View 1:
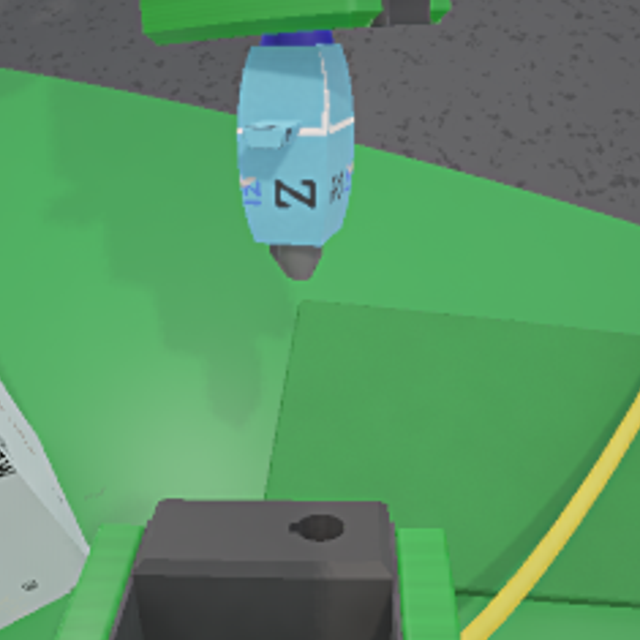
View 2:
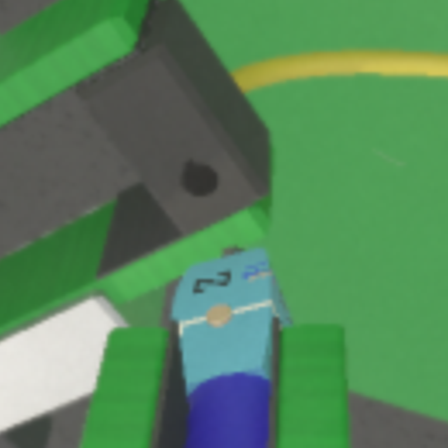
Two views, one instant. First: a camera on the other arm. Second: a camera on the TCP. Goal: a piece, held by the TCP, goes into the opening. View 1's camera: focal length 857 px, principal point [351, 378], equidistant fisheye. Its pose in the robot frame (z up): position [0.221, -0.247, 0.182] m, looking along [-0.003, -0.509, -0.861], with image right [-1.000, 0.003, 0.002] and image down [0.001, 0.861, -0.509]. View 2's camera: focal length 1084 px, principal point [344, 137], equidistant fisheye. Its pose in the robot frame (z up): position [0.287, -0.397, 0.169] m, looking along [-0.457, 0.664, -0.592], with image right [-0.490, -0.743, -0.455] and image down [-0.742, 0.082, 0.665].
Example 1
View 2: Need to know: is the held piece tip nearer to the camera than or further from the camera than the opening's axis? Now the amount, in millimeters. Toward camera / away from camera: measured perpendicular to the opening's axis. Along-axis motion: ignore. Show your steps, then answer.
View 2: leading end at [237, 254], opening at [199, 180]
View 1: leading end at [300, 277], opening at [320, 527]
Let g be the gap along the axis, d the offset away from view 2's camera, and s the offset to the right in view 2
s ≈ 5.5 mm
In view 2 it looks 8.3 mm out along the axis: 0.53 g + 0.85 d - 0.03 s = 8.3
In view 1 it looks 26.6 mm out along the axis: 0.83 g - 0.35 d + 0.44 s = 26.6
Solving: g = 26.4 mm, d = -6.5 mm
Final answer: Nearer, 6.5 mm
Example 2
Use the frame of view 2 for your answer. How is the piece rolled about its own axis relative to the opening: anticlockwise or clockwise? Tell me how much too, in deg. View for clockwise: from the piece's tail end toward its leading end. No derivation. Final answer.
Clockwise, 14°
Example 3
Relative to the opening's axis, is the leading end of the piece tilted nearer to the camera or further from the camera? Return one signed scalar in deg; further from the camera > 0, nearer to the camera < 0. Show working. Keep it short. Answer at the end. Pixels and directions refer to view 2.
If it were straight, the piece would be seen about 36° from end-on
It's seen about 36° from end-on
Its tail end leans 36 - 36 = 0°
Final answer: 0
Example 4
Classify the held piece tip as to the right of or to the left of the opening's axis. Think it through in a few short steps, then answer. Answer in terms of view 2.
Leading end at [237, 254], opening at [199, 180]
Gap along the axis ≈ 26.3 mm
Pushed straight in, it lands at [242, 143]
Its miss has a component of 39.7 px to the right
Scale that way ≈ 7.15 px/mm
Offset = 39.7 / 7.15 = 5.6 mm
Final answer: Right
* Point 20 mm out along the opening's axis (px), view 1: [317, 362]
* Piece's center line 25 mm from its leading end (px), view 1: [297, 43]
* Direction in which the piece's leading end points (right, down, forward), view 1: [0.00, 0.91, 0.41]
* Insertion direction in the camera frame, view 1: [0.00, 0.91, 0.41]
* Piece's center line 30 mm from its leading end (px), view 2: [232, 437]
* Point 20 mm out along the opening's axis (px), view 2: [191, 264]
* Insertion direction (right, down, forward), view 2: [-0.06, -0.49, 0.87]
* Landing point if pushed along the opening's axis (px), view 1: [306, 488]
